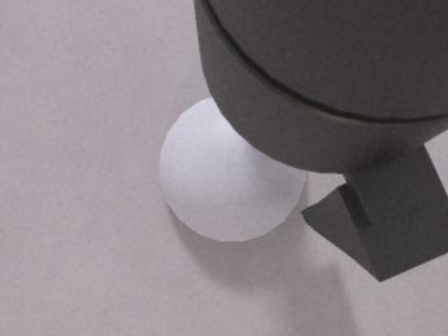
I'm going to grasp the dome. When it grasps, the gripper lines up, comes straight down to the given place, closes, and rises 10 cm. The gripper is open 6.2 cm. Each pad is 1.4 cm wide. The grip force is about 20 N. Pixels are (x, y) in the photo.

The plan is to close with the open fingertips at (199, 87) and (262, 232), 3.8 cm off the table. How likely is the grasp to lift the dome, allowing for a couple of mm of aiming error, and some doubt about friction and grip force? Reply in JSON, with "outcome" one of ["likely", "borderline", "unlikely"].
{"outcome": "unlikely"}
